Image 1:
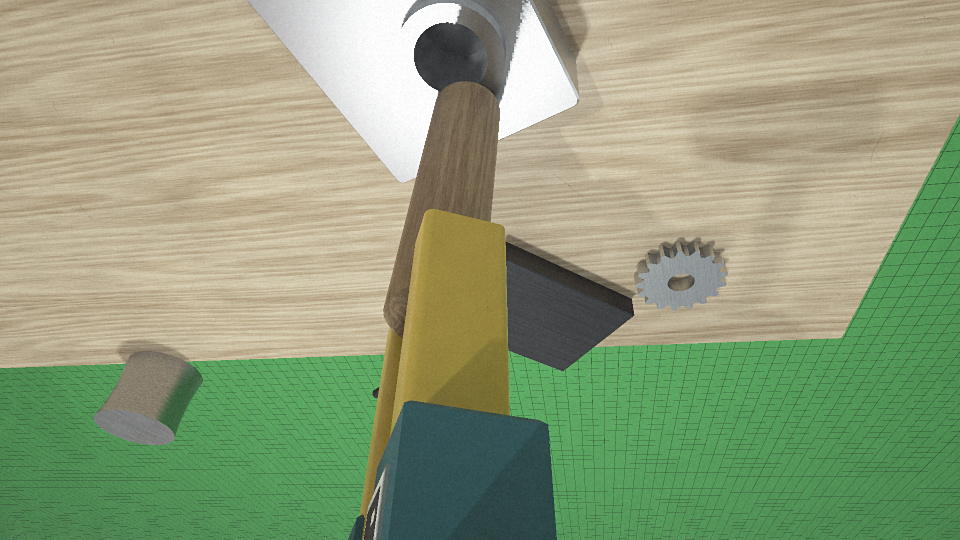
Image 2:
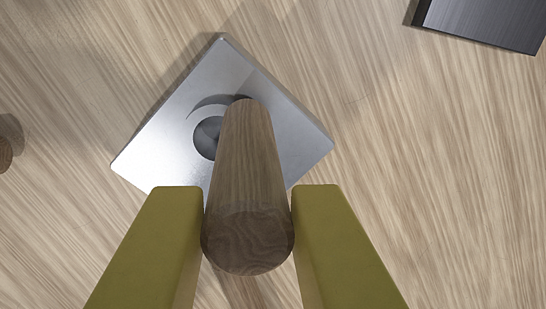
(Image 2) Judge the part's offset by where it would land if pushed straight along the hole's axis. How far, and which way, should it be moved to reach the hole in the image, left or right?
13 mm left
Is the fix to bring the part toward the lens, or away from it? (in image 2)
Away from the lens, 12 mm.
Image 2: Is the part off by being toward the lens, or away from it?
Toward the lens, 12 mm.
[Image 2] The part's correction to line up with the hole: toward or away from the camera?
Away
